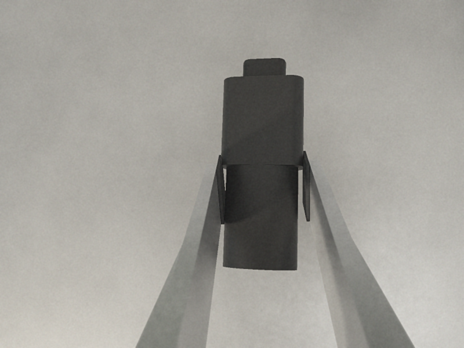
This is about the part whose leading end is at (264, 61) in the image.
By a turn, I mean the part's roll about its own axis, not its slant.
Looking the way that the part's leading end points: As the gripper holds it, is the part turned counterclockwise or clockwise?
counterclockwise

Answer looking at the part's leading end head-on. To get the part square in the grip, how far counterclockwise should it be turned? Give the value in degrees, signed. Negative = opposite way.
5

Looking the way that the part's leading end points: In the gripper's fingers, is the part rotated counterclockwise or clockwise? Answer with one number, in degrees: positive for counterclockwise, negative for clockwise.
5
